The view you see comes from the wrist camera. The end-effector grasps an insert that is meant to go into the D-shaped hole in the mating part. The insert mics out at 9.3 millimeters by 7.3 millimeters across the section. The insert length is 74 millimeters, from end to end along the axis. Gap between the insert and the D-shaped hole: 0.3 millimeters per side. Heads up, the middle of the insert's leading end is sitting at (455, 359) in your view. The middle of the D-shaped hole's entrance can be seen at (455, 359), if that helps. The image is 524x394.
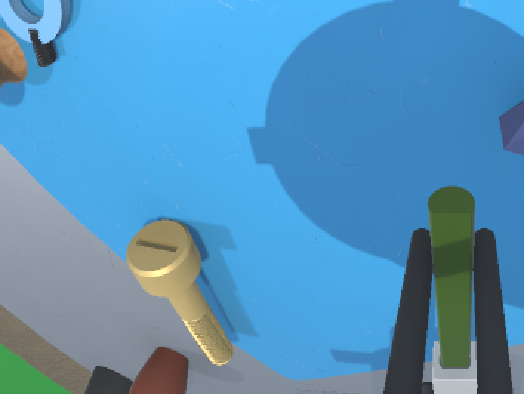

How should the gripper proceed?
It's lined up and straight, so guide it straight in.
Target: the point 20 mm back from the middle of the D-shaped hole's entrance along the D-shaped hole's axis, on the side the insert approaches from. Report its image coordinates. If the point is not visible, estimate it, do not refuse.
(454, 331)
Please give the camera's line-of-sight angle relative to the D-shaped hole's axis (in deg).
24.0°
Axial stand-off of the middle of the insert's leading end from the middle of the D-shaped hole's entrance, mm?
0 mm
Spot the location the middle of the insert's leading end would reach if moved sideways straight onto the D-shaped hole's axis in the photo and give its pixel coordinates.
(455, 359)
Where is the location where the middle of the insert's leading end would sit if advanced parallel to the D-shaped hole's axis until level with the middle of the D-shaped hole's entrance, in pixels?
(455, 359)
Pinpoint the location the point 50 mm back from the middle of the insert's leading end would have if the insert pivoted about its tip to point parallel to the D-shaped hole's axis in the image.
(453, 271)
